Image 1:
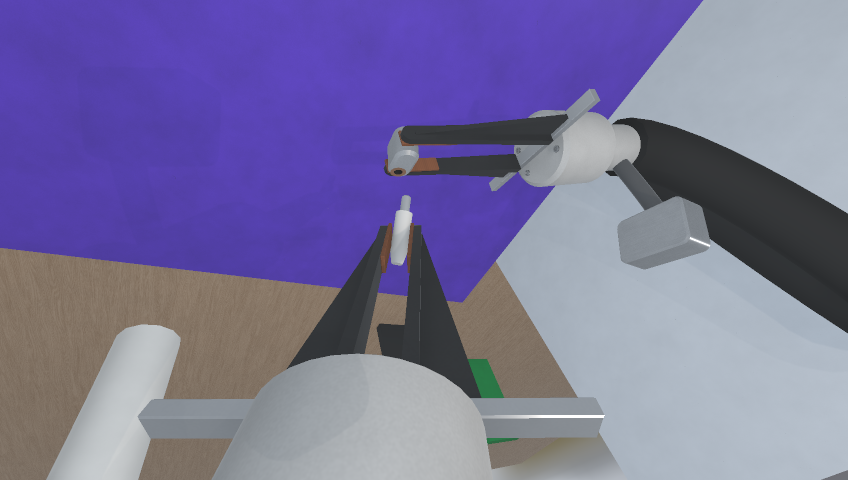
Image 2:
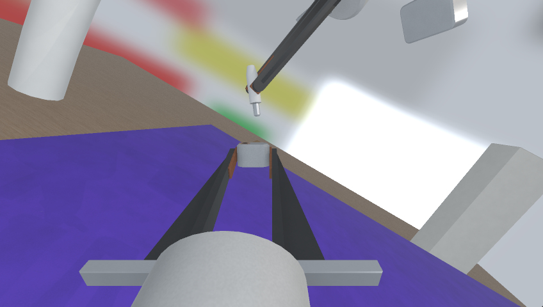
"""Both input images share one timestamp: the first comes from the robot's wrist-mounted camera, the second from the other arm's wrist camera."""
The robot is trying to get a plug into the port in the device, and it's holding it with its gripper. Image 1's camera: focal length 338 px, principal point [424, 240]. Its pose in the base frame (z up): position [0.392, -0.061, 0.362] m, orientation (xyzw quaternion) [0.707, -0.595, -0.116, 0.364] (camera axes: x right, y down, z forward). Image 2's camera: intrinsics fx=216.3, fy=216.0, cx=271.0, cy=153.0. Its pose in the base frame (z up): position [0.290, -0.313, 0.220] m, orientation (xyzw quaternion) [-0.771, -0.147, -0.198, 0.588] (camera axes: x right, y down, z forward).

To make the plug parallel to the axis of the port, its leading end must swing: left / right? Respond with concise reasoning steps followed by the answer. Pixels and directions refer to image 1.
Leading end at [406, 196]
30 mm back along its center line: [399, 244]
If it were straight, that would be at [408, 243]
The difference has a component of 9.2 px left
At about 1.76 px/mm, that's 9.2 / 1.76 = 5.2 mm
Its back end leans asin(5.2 / 30) = 10° that way, so its leading end points right
=> left

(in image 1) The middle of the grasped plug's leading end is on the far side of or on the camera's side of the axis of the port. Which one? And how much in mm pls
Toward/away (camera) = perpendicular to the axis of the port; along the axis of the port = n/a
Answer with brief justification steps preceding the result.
Image 1: leading end at [406, 196], port at [398, 172]
Image 2: leading end at [257, 116], port at [244, 143]
Let g be the gap along the axis, d the offset away from image 1's camera, and s the offset to the right in image 1
s ≈ 4.6 mm
In image 1 it looks 14.3 mm out along the axis: 0.84 g + 0.54 d - 0.01 s = 14.3
In image 2 it looks 11.2 mm across the axis (right is positive): -0.98 d + 0.21 s = 11.2
Solving: g = 23.8 mm, d = -10.4 mm
=> 10.4 mm to the camera's side

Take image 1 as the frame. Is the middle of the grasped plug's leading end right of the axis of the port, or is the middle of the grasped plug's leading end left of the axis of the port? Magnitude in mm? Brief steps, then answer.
Leading end at [406, 196], port at [398, 172]
Gap along the axis ≈ 23.7 mm
Pushed straight in, it lands at [405, 162]
Its miss has a component of 7.2 px right
Scale that way ≈ 1.57 px/mm
Offset = 7.2 / 1.57 = 4.6 mm
=> 4.6 mm right
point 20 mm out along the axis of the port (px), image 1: [399, 199]
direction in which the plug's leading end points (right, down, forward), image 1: [0.12, -0.95, 0.29]
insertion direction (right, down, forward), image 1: [-0.06, -0.93, 0.36]
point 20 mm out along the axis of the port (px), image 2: [244, 120]
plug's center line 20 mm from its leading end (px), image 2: [254, 92]
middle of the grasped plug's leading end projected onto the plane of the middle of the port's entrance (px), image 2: [257, 143]

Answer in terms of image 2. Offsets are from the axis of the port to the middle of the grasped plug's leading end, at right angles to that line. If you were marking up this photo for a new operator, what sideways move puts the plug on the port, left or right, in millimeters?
Left, 11.3 mm

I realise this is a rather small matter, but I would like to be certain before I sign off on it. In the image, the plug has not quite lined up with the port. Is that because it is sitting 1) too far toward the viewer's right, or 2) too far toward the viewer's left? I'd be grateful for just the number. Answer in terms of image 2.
1
